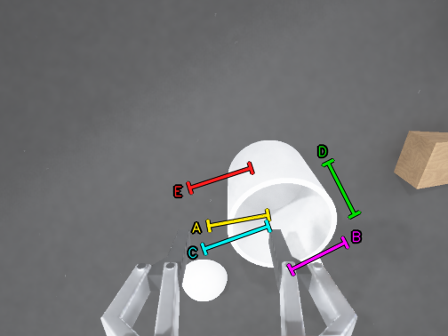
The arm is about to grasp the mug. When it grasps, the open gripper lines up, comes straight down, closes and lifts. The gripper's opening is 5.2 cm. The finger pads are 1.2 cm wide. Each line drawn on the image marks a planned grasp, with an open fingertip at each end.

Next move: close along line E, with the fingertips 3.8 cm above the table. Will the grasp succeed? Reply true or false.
false
